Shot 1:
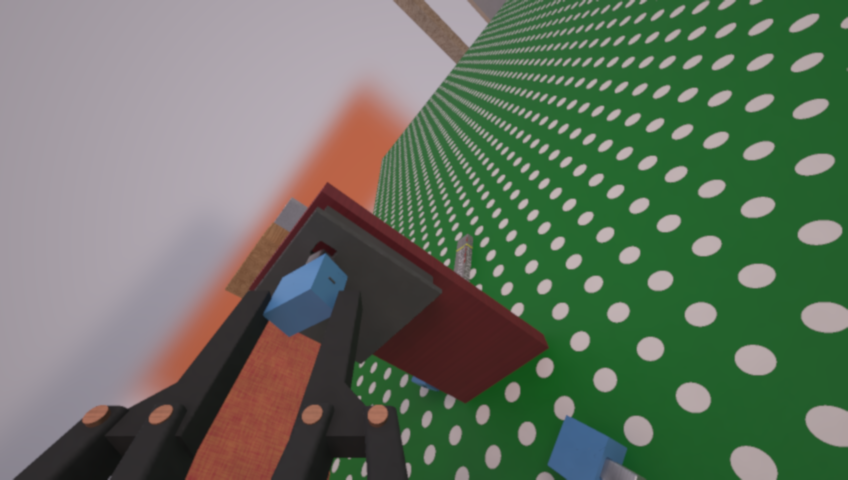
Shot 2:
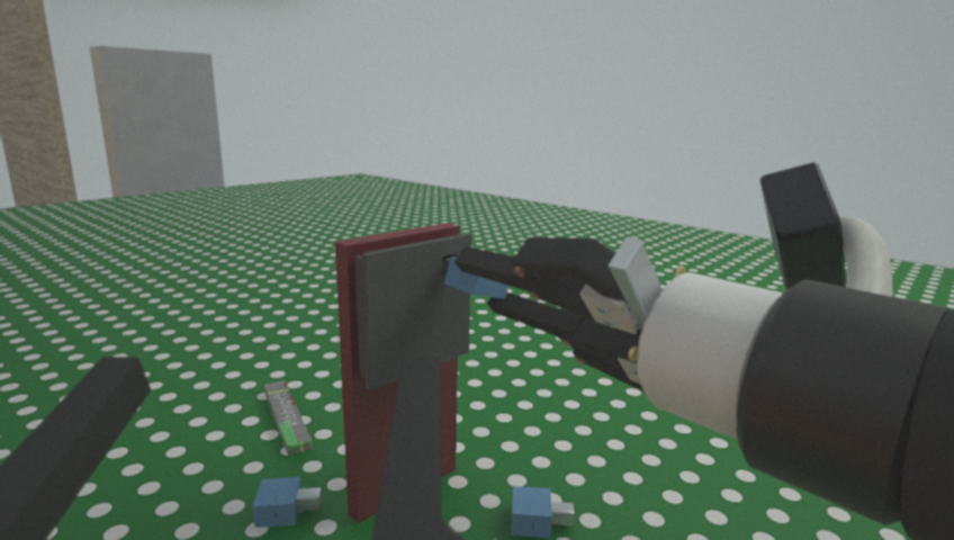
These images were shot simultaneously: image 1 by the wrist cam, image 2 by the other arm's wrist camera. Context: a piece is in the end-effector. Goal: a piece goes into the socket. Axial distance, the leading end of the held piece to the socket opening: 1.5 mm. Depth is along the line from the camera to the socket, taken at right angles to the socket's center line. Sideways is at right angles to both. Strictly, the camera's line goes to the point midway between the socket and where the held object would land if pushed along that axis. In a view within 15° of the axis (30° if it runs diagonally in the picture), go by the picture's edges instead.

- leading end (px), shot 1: (322, 259)
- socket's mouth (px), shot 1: (323, 252)
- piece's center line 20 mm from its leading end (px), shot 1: (309, 290)
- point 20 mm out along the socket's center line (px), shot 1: (310, 282)
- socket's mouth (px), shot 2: (449, 263)
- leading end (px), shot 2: (448, 267)
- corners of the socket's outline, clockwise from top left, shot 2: (442, 256), (456, 253), (455, 270), (442, 273)
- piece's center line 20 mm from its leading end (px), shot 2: (475, 276)
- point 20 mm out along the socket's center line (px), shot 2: (476, 272)
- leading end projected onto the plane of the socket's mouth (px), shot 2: (446, 266)
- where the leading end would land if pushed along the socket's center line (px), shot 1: (323, 257)
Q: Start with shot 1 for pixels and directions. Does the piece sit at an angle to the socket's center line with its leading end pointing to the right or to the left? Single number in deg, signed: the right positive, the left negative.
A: +0.1
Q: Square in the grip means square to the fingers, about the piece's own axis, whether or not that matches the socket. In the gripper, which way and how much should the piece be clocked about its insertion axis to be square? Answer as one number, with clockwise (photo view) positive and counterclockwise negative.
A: 31.7°
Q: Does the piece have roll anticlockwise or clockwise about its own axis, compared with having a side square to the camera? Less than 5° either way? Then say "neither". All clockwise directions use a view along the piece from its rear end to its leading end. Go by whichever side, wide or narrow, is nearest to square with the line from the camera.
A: clockwise
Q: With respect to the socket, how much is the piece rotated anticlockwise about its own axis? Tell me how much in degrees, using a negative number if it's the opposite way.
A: -17.9
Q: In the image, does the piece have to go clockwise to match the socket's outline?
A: No.
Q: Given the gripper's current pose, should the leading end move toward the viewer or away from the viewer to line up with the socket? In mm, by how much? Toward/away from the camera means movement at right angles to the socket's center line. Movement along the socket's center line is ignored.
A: 2 mm toward
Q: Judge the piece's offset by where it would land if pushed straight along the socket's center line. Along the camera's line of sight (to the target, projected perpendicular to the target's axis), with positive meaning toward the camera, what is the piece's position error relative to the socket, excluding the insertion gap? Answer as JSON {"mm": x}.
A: {"mm": -2}
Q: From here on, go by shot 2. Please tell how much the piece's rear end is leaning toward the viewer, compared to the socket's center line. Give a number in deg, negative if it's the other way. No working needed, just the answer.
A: +0.8
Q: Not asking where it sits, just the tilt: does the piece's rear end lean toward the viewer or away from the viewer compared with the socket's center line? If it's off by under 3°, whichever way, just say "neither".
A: neither
